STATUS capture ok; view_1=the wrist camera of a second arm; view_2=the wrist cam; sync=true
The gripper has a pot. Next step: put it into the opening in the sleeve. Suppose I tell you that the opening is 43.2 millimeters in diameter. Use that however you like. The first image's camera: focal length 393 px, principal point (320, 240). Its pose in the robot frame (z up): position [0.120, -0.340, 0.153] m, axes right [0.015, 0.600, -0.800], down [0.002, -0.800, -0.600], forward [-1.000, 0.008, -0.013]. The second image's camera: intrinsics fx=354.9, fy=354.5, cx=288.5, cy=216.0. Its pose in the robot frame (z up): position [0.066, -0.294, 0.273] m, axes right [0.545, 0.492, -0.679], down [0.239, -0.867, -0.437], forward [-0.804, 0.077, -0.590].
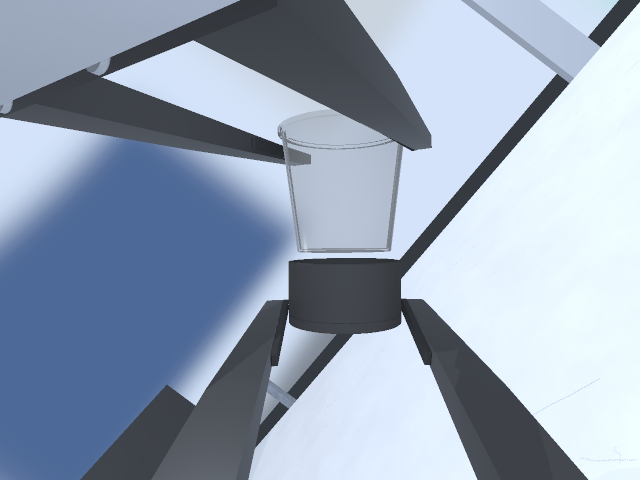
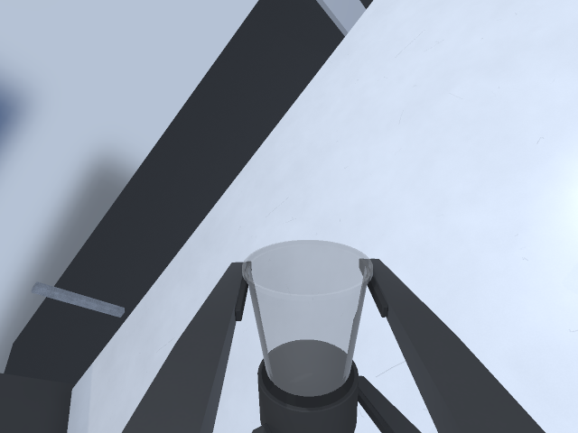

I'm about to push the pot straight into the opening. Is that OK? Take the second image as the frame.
Yes. It's lined up and straight, so guide it straight in.
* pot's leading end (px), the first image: (343, 251)
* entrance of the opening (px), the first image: (343, 260)
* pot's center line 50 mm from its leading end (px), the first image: (342, 132)
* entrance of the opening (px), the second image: (307, 370)
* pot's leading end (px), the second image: (307, 363)
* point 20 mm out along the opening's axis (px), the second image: (307, 333)
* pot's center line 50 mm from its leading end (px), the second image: (307, 265)
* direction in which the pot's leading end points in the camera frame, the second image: [0.02, 0.95, 0.30]
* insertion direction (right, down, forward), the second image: [0.02, 0.95, 0.30]
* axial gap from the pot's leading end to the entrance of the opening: 3.9 mm
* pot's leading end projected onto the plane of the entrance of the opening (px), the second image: (307, 370)
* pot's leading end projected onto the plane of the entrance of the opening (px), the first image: (344, 260)

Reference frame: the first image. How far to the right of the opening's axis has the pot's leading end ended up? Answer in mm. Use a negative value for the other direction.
0.1
